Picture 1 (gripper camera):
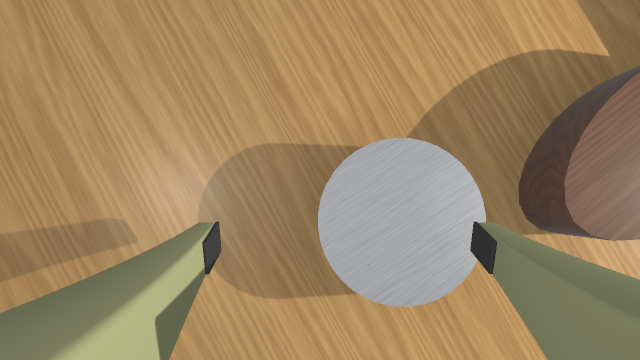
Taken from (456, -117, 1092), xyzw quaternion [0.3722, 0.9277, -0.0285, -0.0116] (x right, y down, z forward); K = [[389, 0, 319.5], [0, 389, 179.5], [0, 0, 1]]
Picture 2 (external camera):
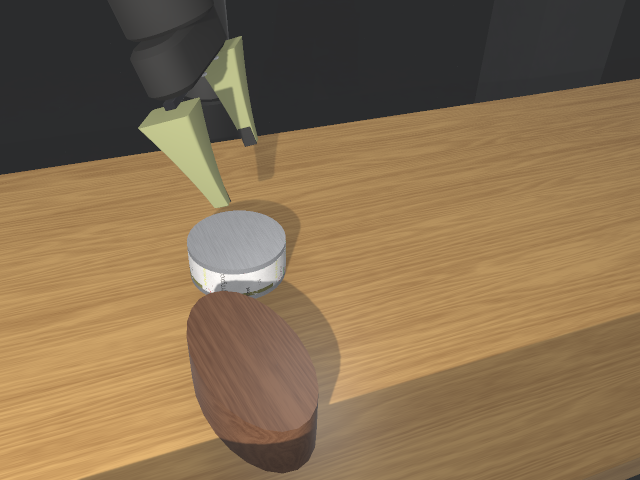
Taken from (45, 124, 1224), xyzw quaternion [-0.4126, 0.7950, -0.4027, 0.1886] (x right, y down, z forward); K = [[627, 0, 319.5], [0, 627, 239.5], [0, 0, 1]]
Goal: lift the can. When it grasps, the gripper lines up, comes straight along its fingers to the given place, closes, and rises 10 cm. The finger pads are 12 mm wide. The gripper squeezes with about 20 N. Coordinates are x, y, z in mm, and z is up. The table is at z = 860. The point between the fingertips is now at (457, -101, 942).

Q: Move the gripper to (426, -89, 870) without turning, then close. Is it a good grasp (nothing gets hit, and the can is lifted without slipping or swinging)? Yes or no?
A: Yes

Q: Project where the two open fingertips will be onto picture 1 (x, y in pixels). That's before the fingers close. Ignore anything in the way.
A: (308, 203) and (476, 202)

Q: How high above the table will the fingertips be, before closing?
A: 10 mm

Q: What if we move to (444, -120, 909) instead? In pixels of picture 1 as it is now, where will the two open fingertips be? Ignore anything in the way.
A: (230, 181) and (433, 181)

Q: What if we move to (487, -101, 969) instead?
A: (127, 310) and (436, 310)
